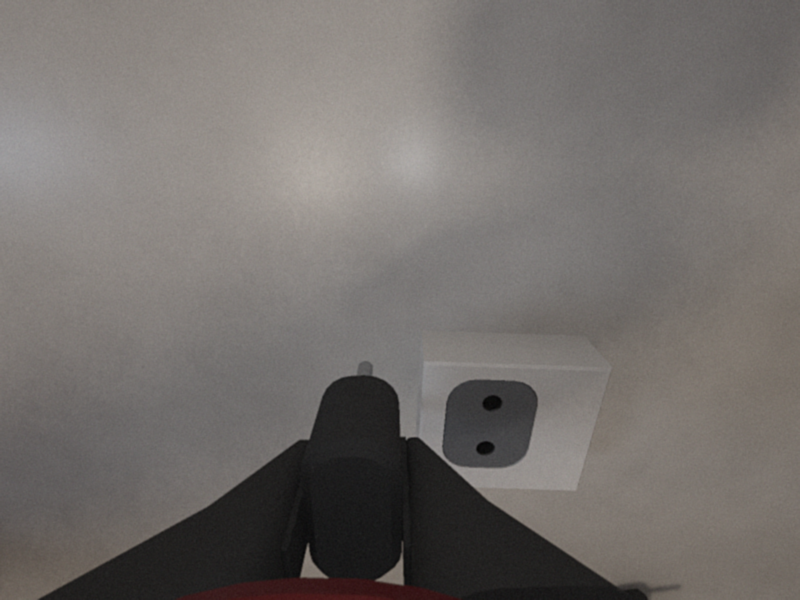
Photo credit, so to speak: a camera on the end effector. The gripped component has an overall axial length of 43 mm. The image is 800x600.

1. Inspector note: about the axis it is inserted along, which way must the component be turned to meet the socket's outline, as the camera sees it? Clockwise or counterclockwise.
clockwise
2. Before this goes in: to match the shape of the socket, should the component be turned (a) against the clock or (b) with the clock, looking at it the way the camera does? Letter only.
b
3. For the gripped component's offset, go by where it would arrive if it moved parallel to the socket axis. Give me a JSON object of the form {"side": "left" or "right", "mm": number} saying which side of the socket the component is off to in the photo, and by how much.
{"side": "left", "mm": 37.1}
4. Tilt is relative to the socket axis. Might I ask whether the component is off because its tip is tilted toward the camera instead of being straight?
No
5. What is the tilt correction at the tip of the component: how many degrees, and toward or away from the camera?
3.4° toward the camera
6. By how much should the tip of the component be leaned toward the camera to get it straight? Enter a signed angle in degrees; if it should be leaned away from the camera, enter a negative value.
3.4°
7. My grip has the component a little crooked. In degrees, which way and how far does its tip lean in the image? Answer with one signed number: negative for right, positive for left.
2.6°
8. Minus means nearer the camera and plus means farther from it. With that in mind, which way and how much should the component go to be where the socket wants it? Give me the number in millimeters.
+23.1 mm
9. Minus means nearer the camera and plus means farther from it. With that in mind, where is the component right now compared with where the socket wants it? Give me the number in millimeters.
-23.1 mm
